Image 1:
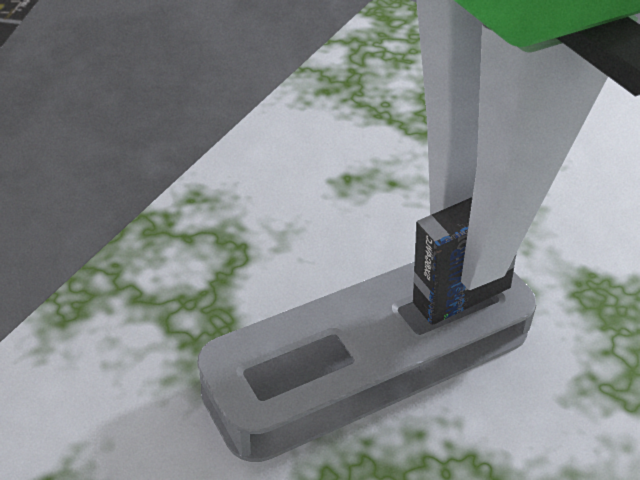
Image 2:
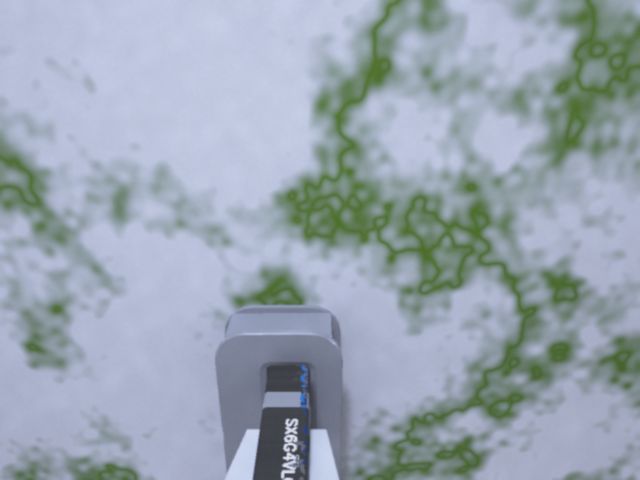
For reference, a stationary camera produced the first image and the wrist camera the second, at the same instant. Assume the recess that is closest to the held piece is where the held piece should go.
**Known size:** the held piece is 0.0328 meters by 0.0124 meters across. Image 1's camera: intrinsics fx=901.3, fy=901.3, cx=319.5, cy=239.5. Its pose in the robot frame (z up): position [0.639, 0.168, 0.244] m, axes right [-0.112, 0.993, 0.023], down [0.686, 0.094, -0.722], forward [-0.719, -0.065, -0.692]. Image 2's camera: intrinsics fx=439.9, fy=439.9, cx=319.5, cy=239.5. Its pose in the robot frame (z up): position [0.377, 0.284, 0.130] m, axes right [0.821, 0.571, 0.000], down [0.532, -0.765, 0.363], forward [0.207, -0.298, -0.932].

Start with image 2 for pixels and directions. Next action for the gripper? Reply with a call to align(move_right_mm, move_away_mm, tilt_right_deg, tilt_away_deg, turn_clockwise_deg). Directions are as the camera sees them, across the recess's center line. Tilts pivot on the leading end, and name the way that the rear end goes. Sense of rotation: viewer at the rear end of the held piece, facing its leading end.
align(-0.2, 4.6, -1, -5, 0)
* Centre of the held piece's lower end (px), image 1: (462,294)
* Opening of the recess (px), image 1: (449,302)
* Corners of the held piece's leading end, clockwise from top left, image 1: (411,300), (491,264), (512,287), (431,325)
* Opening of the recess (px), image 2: (289,411)
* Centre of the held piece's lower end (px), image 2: (290,406)
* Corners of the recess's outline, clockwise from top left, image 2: (265,367), (310,367), (311,451), (270,451)
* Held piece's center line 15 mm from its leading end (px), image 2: (287,447)
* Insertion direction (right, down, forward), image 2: [0.00, -0.36, 0.93]
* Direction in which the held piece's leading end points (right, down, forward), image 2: [0.00, -0.44, 0.90]
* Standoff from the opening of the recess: 2.8 mm
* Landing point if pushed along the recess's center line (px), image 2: (291,400)
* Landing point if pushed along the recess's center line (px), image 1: (461,299)
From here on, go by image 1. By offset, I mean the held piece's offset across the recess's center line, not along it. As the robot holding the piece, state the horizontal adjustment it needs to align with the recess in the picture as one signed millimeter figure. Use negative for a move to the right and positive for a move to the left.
+3.8 mm
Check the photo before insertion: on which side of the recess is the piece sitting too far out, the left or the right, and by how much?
The right, 3.8 mm
